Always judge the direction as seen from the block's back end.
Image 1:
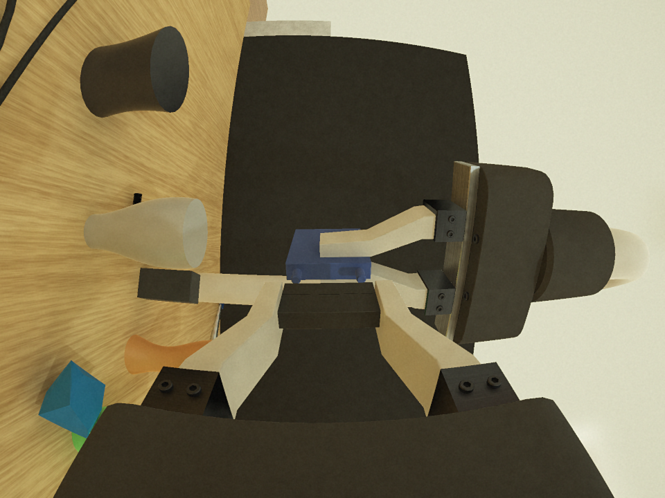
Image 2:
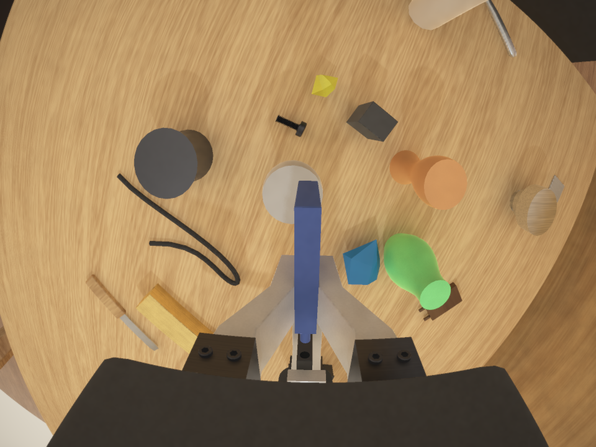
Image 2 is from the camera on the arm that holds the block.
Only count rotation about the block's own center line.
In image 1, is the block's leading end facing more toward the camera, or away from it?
Toward
